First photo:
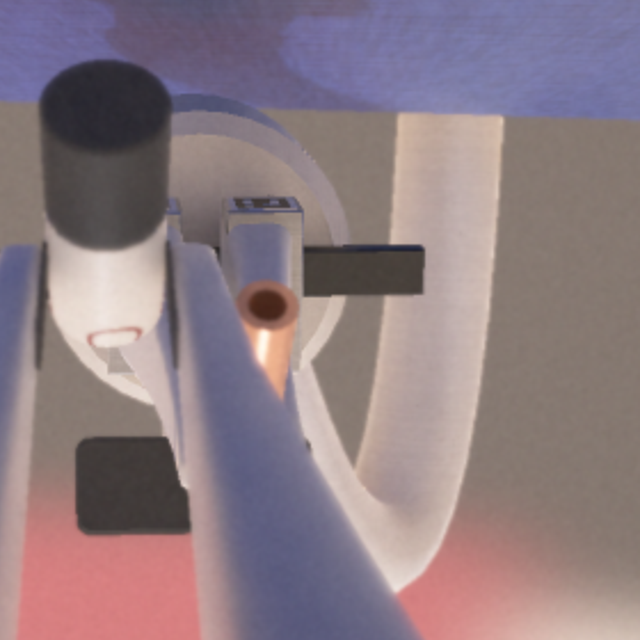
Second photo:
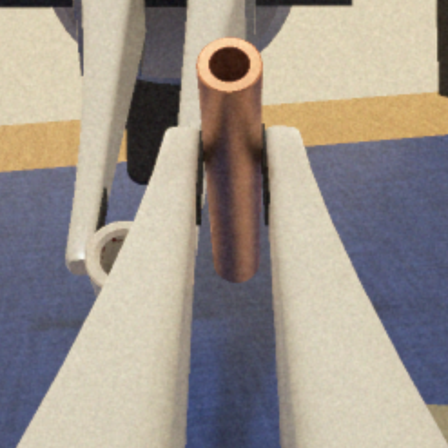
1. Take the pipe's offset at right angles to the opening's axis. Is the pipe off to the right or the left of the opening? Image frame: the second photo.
It's off to the right.
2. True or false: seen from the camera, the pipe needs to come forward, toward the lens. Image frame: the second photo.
False
